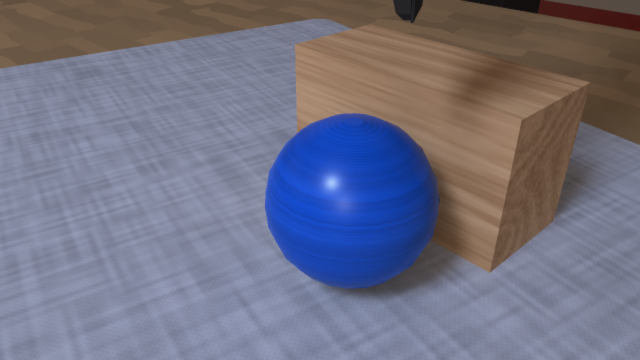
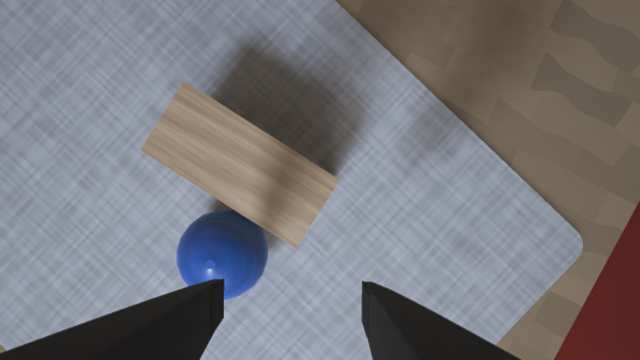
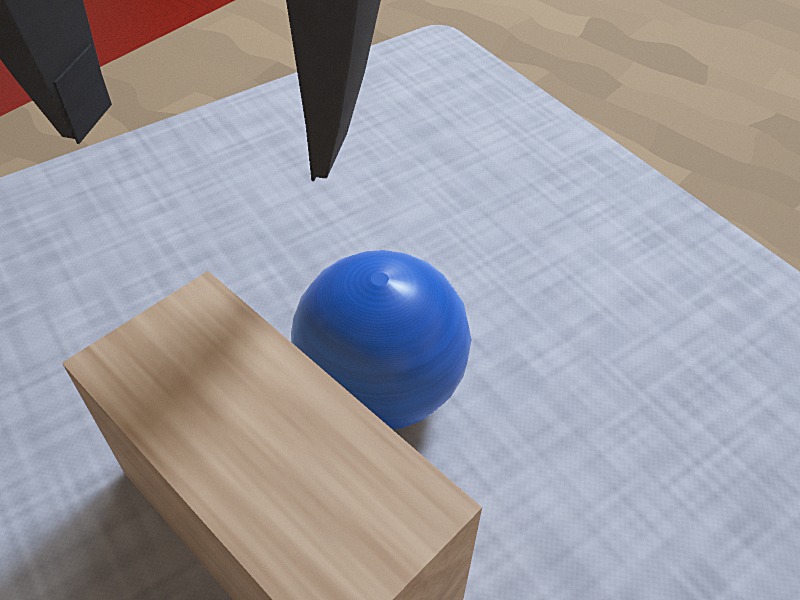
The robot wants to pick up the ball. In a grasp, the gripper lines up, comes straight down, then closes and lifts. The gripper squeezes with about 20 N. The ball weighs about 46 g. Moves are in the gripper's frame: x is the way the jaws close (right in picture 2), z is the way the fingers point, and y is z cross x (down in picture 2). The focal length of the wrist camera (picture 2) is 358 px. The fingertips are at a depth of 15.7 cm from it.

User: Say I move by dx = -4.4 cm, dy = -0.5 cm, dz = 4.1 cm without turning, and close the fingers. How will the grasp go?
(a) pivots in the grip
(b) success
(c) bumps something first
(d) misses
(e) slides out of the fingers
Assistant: e
